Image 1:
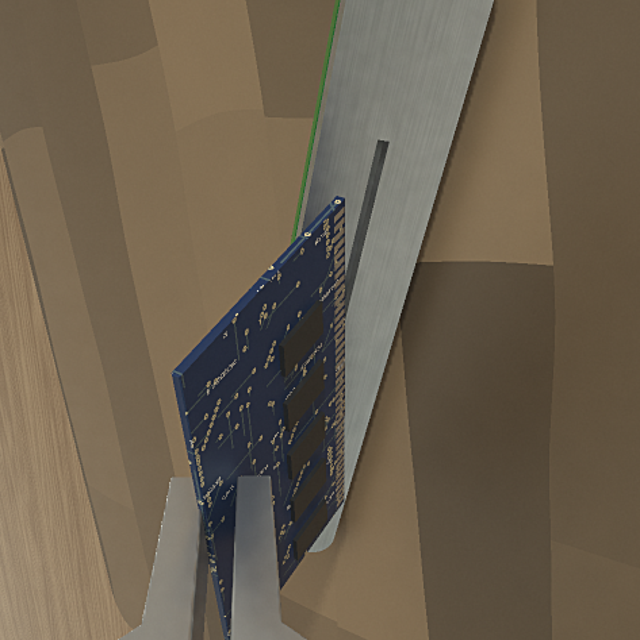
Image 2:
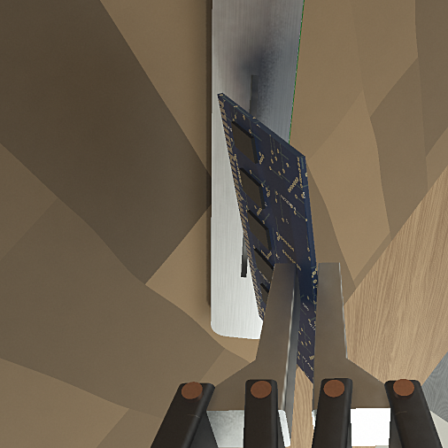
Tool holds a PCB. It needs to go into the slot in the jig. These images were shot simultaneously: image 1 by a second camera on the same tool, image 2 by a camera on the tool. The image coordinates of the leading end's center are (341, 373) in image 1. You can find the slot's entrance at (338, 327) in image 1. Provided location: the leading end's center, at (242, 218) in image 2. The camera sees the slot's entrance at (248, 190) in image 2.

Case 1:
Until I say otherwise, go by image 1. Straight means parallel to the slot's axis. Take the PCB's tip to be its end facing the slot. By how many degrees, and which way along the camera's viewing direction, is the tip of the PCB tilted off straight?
4° toward the camera
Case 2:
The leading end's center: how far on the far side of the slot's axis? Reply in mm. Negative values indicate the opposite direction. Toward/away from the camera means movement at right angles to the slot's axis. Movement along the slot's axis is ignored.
0
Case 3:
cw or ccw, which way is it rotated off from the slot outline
ccw
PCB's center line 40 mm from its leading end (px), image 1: (233, 509)
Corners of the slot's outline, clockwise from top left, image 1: (376, 146), (387, 148), (309, 462), (301, 461)
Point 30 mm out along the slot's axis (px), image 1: (344, 418)
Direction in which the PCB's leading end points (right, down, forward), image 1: [0.52, -0.70, 0.49]
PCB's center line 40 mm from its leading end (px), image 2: (302, 281)
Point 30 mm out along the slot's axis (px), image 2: (237, 249)
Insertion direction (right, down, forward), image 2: [-0.01, -0.71, 0.70]
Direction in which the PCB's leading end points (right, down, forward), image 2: [-0.53, -0.52, 0.67]
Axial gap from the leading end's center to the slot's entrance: 16 mm
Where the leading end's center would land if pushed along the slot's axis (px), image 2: (248, 189)
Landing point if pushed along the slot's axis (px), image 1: (338, 328)
